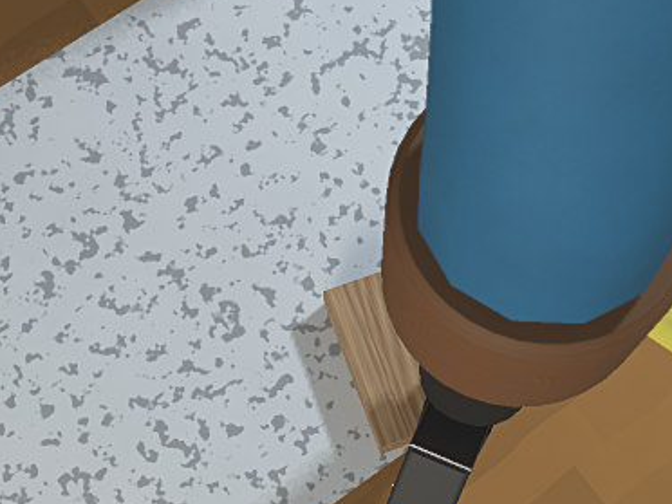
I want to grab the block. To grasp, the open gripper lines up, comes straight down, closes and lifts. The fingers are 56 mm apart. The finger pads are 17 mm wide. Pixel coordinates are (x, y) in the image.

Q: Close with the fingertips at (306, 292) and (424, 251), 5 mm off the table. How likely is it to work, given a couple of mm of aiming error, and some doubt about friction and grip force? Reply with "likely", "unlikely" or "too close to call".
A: too close to call
